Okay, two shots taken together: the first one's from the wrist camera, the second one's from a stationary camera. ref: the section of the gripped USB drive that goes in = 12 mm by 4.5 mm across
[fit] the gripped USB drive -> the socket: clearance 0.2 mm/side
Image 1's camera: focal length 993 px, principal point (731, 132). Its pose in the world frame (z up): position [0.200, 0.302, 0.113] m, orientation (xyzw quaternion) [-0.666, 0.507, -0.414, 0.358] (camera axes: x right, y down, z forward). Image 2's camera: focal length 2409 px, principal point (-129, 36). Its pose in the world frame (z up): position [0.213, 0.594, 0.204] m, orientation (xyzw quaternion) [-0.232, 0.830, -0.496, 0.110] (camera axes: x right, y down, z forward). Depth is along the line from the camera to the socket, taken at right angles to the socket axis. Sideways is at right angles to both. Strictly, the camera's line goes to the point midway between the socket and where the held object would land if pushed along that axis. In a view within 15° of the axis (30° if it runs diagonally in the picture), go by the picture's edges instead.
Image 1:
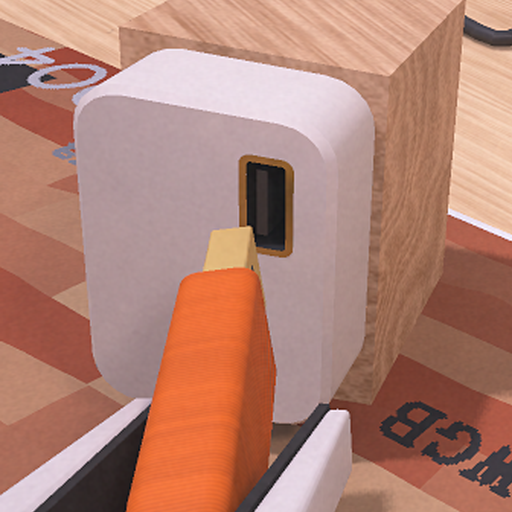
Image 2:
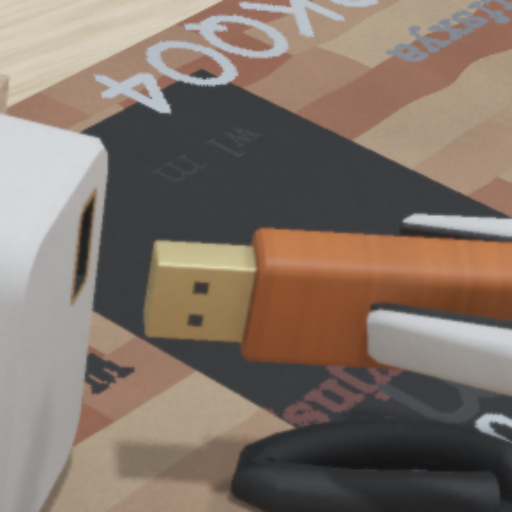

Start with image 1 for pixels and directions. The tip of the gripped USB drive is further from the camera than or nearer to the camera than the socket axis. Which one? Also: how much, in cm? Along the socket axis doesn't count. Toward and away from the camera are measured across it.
Further, 0.3 cm
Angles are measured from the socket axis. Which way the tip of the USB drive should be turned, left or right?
It should be turned to the right.
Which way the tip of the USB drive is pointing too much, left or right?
It points too much to the left.
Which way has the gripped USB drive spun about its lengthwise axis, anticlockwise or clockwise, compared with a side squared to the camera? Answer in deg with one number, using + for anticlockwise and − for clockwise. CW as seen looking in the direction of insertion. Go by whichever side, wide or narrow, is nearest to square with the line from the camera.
15
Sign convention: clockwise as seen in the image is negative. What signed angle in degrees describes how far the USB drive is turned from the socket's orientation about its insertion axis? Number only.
8
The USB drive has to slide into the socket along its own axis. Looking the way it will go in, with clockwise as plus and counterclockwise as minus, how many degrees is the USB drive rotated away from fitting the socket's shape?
-8°
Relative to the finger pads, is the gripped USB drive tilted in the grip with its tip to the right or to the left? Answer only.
Left
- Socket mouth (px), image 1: (266, 207)
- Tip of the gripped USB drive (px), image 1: (239, 268)
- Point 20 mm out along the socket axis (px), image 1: (184, 292)
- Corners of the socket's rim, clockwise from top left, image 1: (246, 160), (286, 167), (285, 251), (247, 245)
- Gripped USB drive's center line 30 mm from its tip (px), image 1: (212, 441)
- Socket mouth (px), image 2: (83, 246)
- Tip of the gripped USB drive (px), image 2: (149, 288)
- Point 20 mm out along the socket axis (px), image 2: (243, 289)
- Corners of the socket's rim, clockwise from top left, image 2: (94, 193), (85, 278), (72, 299), (81, 213)
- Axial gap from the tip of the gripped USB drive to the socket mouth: 0.9 cm
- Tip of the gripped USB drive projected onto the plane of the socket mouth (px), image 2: (82, 270)
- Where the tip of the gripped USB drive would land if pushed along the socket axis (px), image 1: (270, 233)
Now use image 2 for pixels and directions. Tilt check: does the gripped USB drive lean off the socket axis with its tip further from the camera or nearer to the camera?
Nearer
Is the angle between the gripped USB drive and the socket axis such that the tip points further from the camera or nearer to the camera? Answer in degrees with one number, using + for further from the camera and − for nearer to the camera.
-17
